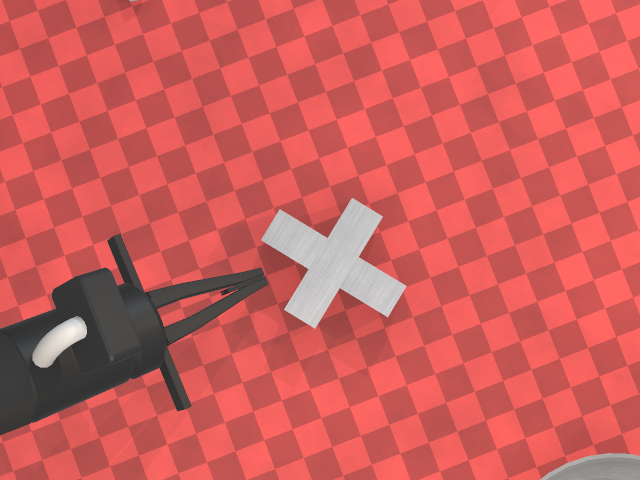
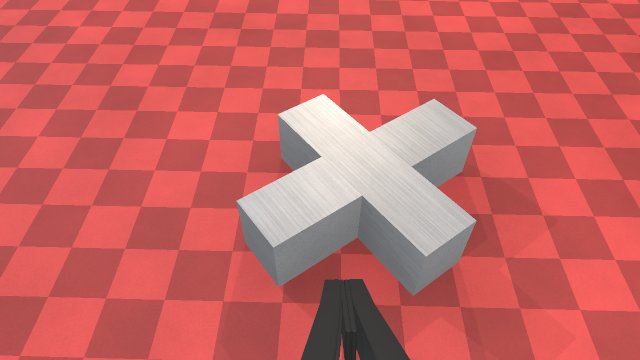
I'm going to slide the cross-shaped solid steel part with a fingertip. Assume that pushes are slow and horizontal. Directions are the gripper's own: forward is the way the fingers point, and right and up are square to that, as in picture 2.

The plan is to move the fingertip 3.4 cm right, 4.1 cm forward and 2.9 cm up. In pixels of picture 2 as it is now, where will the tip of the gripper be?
[413, 192]

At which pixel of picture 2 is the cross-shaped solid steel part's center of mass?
[363, 184]

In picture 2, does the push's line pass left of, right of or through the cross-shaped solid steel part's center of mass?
Right of it

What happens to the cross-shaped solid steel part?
It slides, and turns counterclockwise by about 30° (seen from above).
